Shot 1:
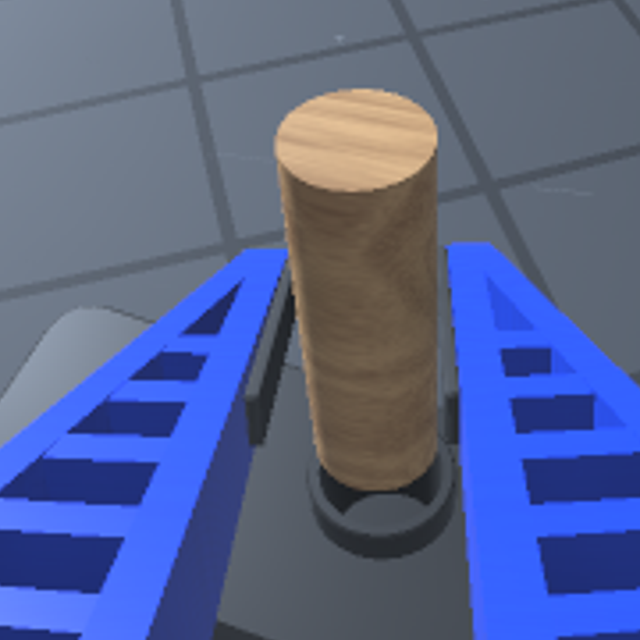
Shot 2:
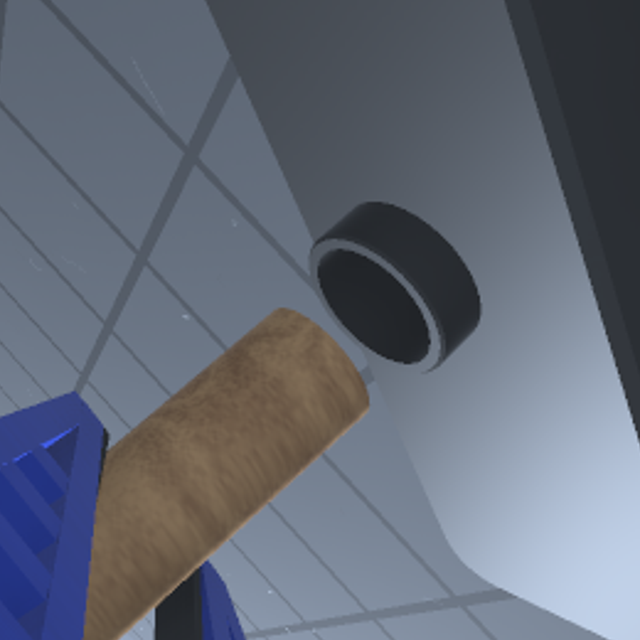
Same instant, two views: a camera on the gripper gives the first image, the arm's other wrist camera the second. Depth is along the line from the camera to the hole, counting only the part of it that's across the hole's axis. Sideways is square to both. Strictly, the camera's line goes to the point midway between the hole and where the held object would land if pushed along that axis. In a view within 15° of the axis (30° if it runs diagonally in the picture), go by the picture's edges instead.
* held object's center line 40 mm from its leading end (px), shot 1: (360, 202)
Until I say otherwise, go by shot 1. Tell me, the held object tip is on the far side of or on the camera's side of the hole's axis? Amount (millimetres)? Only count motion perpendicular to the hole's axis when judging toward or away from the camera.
camera's side, 1 mm
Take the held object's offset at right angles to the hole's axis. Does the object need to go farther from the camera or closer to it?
Farther from the camera, by 1 mm.
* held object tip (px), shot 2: (318, 362)
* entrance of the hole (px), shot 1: (380, 471)
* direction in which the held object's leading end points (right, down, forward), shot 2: [0.74, -0.60, 0.30]
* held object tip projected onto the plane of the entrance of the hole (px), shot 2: (378, 306)
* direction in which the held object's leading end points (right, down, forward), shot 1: [0.01, 0.81, 0.59]
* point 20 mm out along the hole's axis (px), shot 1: (372, 388)
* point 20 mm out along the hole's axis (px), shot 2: (252, 419)
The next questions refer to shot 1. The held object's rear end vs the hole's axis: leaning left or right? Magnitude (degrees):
right, 1°
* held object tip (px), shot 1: (376, 440)
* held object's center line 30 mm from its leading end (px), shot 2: (111, 544)
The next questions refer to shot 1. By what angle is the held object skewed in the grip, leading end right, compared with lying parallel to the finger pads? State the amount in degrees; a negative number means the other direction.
0
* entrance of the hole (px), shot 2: (372, 307)
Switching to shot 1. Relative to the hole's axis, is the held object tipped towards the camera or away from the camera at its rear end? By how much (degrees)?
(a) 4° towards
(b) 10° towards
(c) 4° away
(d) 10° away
c
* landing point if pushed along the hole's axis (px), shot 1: (380, 480)
